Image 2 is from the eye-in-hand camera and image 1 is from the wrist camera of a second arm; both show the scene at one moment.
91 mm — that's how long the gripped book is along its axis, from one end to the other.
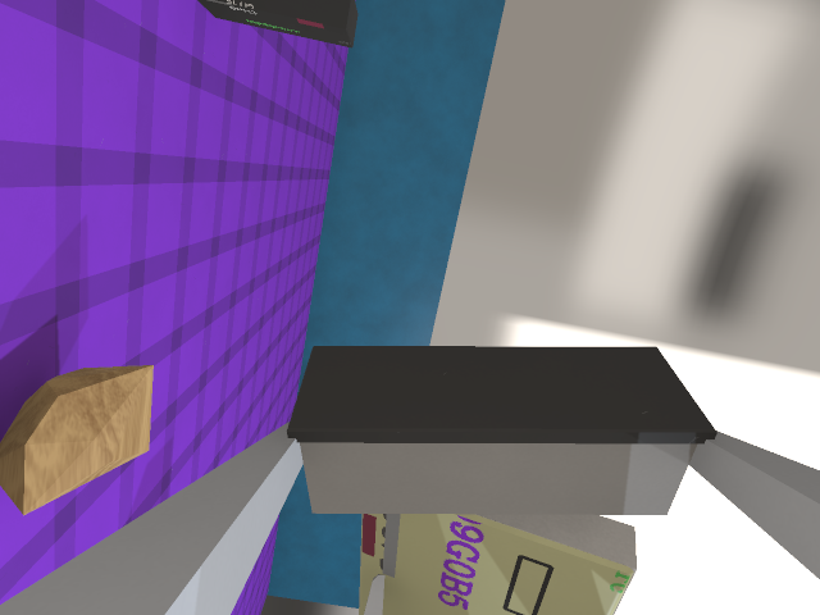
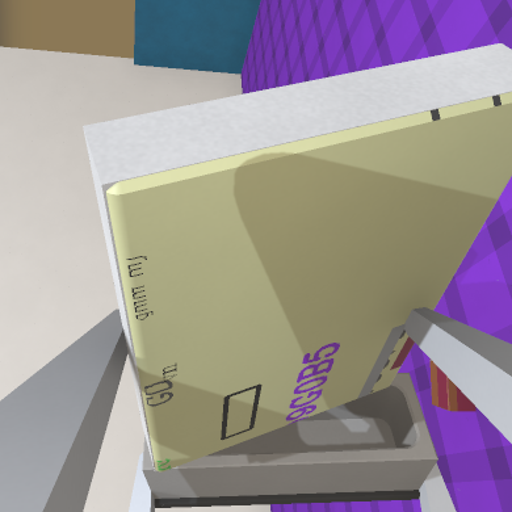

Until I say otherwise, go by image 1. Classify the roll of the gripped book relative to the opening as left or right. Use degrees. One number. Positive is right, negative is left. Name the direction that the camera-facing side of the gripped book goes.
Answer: -19
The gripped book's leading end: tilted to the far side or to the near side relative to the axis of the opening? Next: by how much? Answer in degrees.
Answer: 3 degrees to the far side
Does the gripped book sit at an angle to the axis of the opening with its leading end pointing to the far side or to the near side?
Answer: far side
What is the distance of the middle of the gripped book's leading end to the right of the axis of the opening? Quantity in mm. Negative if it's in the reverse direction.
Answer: 3.5
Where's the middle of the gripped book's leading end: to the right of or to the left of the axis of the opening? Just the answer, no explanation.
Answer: right
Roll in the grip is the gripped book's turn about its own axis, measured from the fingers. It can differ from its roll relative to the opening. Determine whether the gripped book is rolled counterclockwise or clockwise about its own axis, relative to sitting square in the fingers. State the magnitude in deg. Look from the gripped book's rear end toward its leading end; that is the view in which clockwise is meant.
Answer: 19 degrees counterclockwise
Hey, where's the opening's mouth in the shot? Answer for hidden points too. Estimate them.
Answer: [482, 471]
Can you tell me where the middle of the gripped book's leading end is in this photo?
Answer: [494, 500]
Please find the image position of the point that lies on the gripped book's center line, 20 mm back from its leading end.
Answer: [482, 551]
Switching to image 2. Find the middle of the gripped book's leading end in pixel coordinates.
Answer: [270, 403]
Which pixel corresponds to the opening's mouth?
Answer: [282, 418]
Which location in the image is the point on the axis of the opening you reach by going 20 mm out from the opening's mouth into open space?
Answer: [285, 382]
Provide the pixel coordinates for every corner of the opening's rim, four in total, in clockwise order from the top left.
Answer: [158, 393], [401, 383], [421, 445], [155, 455]
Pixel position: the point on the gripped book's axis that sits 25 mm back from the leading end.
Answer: [281, 355]
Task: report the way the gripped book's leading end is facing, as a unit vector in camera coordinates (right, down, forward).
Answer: [0.00, 0.71, 0.70]
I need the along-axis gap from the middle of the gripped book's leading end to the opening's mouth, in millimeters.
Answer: 9.9
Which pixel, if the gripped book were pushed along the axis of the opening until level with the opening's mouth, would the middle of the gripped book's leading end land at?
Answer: [269, 420]
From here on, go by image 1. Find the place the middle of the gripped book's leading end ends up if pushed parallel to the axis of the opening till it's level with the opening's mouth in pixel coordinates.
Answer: [498, 472]
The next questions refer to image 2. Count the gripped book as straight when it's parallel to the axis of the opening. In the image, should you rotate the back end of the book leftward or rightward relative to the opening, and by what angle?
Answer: Leftward, 5°
